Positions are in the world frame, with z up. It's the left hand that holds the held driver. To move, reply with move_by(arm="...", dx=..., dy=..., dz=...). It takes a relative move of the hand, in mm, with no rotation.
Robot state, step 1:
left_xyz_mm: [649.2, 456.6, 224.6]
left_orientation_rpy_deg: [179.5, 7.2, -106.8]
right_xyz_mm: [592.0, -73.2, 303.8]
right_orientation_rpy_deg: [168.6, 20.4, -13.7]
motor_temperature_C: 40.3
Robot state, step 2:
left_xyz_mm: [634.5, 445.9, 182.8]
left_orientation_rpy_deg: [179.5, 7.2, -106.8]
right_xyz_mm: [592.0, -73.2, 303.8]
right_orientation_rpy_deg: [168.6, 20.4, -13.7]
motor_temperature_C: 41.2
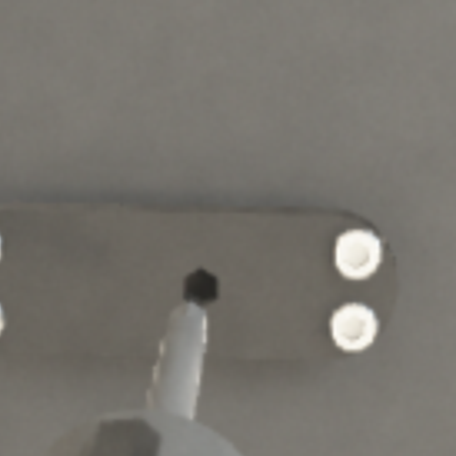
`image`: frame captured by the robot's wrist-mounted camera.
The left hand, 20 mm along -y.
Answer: move_by(arm="left", dx=0.0, dy=-20.0, dz=0.0)
